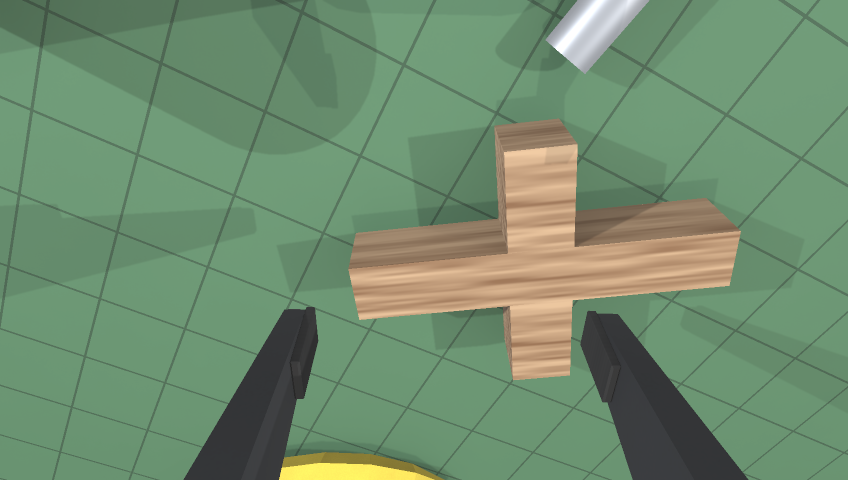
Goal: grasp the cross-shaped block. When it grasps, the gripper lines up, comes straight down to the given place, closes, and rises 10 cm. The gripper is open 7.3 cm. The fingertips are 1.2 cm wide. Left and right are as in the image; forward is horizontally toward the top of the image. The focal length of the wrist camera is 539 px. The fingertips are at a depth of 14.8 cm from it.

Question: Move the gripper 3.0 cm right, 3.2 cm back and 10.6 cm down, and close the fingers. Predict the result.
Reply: A finger hits the cross-shaped block on the way in.

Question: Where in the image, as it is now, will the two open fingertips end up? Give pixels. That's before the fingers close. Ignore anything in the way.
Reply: [423, 233] and [577, 235]

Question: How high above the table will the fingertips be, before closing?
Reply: -0.4 cm
